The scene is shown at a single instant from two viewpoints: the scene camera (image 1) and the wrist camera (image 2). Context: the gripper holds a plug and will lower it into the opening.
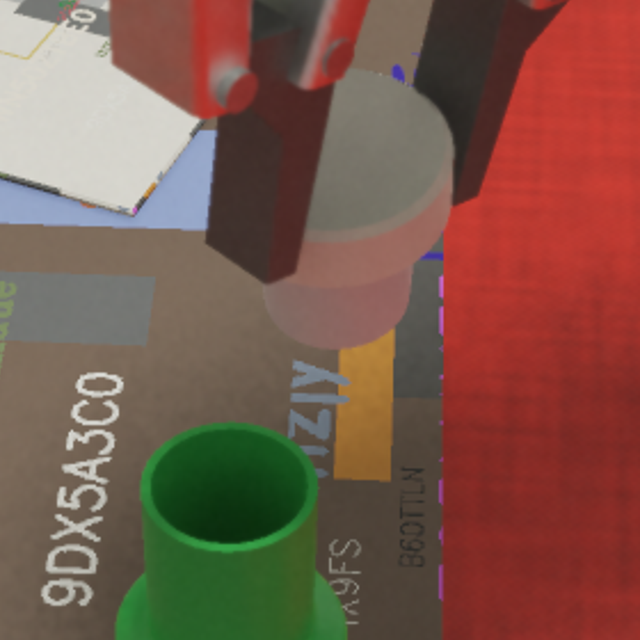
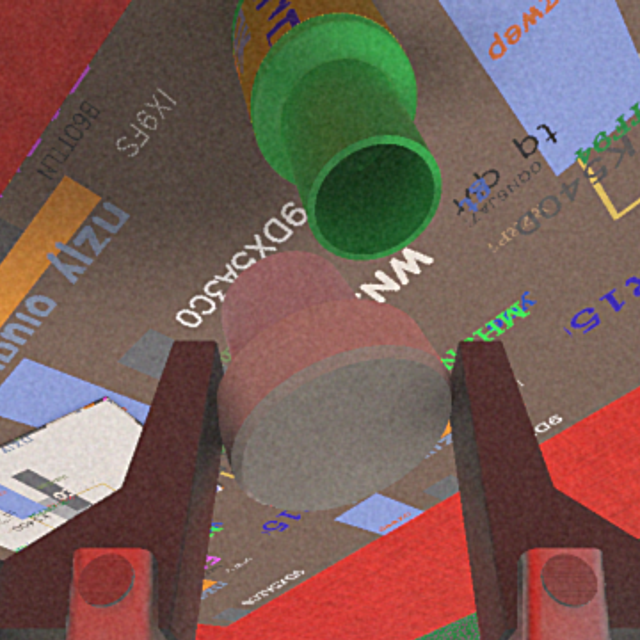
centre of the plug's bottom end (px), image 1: [336, 292]
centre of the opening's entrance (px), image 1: [229, 485]
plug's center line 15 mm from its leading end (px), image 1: [335, 215]
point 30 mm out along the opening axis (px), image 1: [227, 321]
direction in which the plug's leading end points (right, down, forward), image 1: [0.09, 0.55, 0.83]
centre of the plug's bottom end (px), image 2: [284, 308]
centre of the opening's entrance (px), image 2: [375, 203]
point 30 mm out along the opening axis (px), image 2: [427, 323]
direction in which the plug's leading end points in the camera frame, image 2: [-0.35, -0.72, 0.60]
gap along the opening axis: 22.5 mm
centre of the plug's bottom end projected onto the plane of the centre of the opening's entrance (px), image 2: [262, 217]
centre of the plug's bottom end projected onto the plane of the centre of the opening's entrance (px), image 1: [332, 413]

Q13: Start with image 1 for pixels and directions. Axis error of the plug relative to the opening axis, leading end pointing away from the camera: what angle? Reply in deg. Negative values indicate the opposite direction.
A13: 8

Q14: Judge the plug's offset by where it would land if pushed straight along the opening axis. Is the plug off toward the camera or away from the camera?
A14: away from the camera

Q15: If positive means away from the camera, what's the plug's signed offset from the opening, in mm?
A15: +14.0 mm

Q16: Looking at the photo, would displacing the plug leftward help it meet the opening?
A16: Yes

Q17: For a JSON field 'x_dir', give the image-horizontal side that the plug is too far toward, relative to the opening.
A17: right

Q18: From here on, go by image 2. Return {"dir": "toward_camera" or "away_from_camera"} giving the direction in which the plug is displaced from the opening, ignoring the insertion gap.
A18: {"dir": "toward_camera"}

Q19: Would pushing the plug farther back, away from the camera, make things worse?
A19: No
